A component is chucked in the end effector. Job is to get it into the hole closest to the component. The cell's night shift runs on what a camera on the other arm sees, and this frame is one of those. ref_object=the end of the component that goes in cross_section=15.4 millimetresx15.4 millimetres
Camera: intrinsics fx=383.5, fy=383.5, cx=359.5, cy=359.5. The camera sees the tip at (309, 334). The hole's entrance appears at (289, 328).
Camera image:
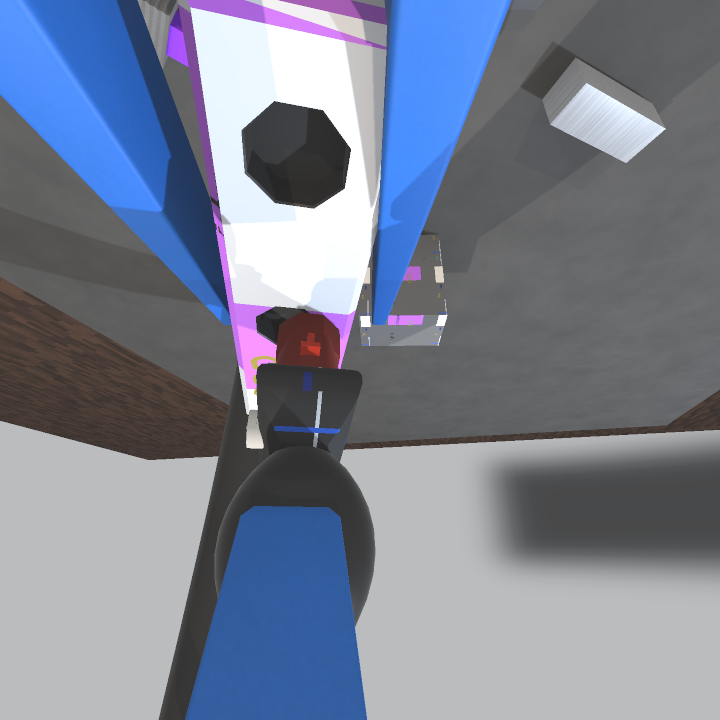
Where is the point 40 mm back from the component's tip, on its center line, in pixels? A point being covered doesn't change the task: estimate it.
(301, 477)
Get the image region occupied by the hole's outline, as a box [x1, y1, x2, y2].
[257, 307, 321, 346]
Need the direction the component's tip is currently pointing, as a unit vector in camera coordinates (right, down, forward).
[-0.05, -0.74, 0.67]
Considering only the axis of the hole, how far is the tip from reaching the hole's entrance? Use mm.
1 mm
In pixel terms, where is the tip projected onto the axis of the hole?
(289, 332)
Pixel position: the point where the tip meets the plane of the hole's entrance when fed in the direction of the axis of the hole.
(309, 329)
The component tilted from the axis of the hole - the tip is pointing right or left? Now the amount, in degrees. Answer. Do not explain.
0°
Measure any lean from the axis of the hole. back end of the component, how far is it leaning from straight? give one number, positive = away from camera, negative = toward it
-10°
